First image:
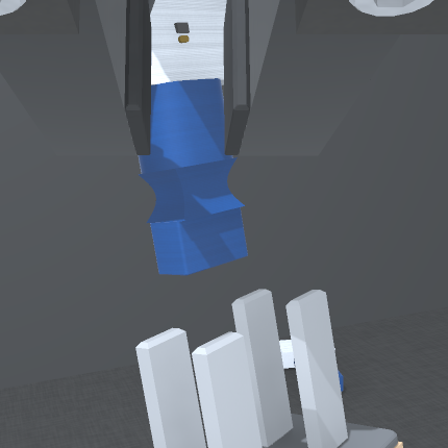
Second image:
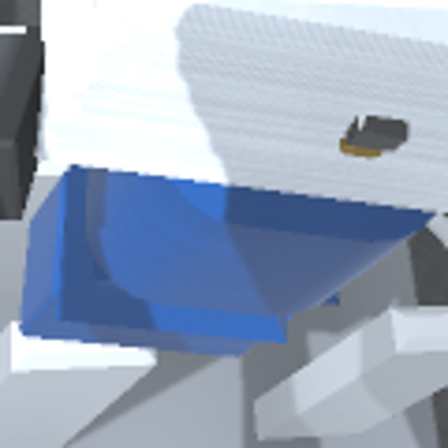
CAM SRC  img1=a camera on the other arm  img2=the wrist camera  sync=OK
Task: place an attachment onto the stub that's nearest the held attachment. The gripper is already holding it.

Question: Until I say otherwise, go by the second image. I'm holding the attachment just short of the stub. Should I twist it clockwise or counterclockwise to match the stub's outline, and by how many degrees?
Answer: Counterclockwise, 8 degrees.
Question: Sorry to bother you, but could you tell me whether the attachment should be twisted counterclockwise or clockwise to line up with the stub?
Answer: Counterclockwise
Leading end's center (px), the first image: (204, 265)
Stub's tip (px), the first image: (217, 339)
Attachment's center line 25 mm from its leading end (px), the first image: (191, 189)
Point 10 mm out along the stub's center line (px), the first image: (212, 310)
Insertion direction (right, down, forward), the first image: [0.17, 0.98, 0.11]
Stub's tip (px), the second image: (87, 340)
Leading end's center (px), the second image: (137, 287)
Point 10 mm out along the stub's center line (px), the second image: (106, 320)
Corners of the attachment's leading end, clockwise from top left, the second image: (29, 215), (247, 241), (244, 358), (17, 337)
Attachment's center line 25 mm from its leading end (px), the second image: (199, 223)
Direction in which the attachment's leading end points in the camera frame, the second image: [-0.37, 0.49, 0.79]
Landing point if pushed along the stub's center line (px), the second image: (86, 340)
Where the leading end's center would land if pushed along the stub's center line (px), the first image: (217, 339)
